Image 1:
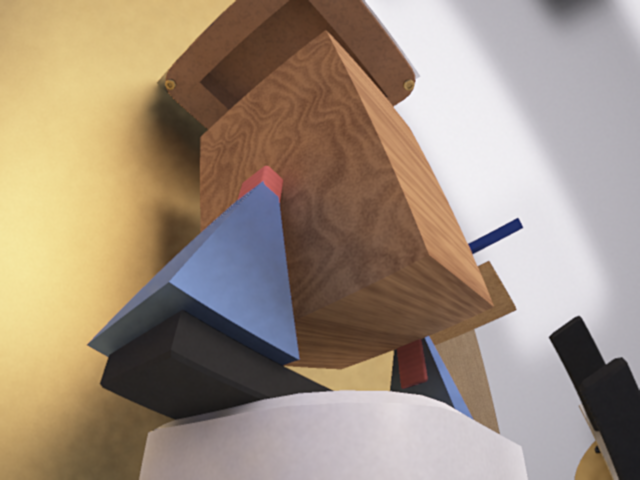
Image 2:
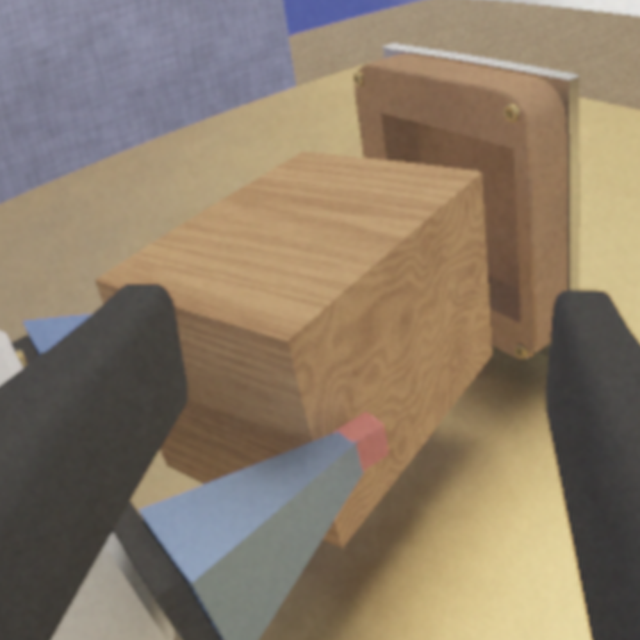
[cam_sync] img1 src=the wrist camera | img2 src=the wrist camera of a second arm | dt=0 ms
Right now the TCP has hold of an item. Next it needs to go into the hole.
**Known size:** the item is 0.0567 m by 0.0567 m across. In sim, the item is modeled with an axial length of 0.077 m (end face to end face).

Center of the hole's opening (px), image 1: (292, 86)
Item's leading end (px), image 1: (311, 128)
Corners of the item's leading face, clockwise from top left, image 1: (200, 137), (325, 29), (409, 127), (301, 197)
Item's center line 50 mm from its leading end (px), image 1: (344, 244)
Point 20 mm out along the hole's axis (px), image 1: (288, 103)
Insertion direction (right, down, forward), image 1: [0.01, -0.70, 0.72]
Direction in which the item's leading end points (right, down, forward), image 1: [-0.20, -0.84, 0.51]
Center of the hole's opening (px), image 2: (449, 215)
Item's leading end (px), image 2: (396, 252)
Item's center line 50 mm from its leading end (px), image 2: (289, 348)
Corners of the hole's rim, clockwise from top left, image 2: (380, 112), (513, 148), (520, 323), (400, 265)
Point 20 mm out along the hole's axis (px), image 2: (401, 238)
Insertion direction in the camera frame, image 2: [0.73, -0.40, 0.56]
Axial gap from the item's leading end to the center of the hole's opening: 30 mm
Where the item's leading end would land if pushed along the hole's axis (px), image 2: (471, 215)
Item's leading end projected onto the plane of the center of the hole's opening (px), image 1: (313, 98)
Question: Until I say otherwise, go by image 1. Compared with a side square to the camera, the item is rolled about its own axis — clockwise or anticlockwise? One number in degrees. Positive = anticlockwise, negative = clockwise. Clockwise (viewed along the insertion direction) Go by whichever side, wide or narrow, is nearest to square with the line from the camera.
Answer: 27
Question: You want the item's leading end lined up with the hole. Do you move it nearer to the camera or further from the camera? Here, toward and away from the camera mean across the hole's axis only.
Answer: Nearer
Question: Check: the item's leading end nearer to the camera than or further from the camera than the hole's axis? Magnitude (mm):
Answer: Further, 5 mm
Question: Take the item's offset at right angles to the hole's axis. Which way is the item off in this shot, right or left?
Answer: It's off to the right.
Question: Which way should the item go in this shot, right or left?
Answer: It should go left.
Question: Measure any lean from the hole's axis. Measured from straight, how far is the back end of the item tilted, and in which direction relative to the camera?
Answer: 12°, away from the camera
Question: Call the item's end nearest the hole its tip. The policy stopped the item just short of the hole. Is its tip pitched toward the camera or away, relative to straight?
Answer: Its tip is pitched toward the camera.
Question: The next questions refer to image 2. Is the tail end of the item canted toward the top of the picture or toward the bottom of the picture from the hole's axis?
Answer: Down
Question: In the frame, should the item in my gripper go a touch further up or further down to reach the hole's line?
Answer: up
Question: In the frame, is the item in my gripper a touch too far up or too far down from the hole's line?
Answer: down
